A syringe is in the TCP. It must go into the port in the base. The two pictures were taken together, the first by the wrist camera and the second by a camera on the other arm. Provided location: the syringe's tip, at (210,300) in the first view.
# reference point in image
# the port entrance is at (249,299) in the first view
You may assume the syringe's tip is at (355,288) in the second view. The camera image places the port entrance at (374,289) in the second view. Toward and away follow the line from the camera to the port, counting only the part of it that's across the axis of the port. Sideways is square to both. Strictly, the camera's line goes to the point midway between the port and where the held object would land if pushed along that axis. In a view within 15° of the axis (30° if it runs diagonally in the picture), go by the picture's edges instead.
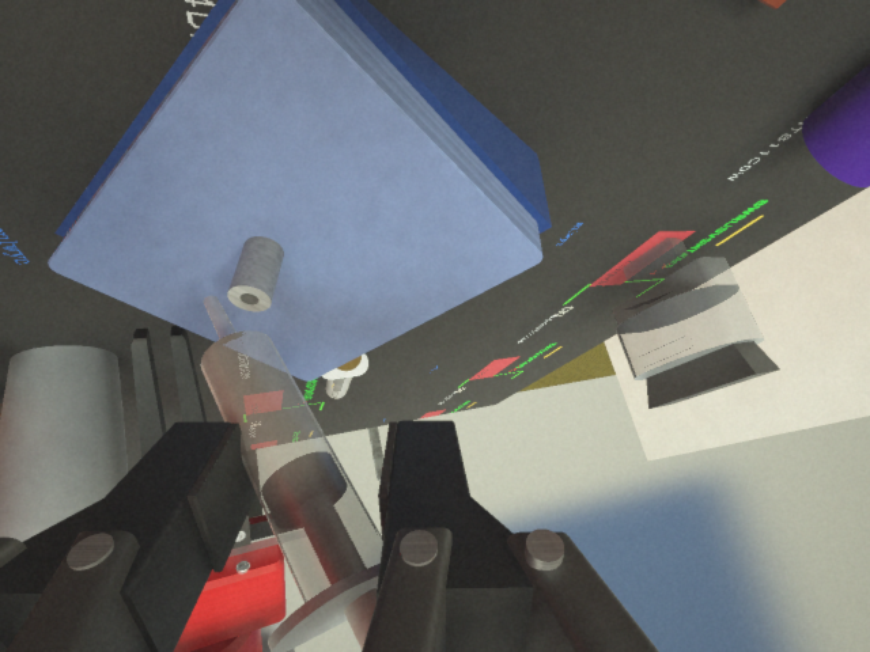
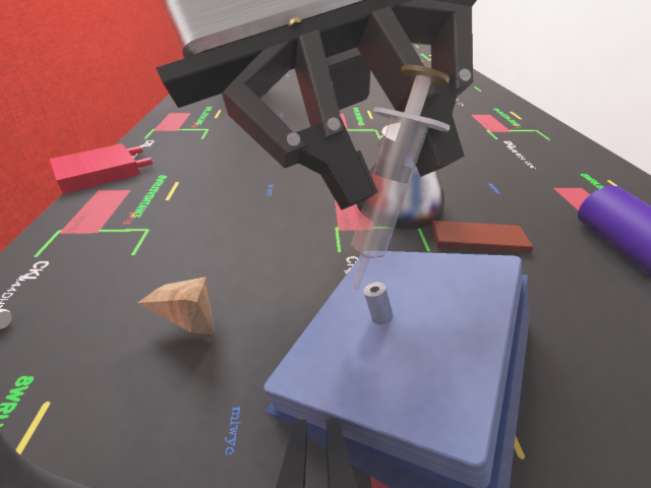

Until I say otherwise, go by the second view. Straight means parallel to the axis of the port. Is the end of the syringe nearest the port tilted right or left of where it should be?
left

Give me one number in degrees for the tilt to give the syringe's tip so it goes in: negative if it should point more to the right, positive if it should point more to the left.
-32°

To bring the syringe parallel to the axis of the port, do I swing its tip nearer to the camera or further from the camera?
Further

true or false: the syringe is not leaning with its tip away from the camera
true

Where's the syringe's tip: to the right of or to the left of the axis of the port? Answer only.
Left

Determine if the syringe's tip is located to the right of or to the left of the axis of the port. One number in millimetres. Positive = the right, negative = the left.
-7.6

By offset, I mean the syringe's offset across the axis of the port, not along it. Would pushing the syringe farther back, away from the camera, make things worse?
Yes

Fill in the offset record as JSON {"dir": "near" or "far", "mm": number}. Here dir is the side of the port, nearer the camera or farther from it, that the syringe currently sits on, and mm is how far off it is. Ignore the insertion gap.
{"dir": "far", "mm": 0.8}
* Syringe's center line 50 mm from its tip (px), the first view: (304,488)
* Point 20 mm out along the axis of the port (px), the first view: (226,375)
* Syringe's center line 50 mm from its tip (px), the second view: (393,171)
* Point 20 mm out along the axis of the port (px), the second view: (363,249)
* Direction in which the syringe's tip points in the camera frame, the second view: [-0.26, 0.92, 0.28]
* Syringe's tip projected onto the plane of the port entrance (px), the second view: (357,293)
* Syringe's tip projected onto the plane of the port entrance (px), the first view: (213,291)
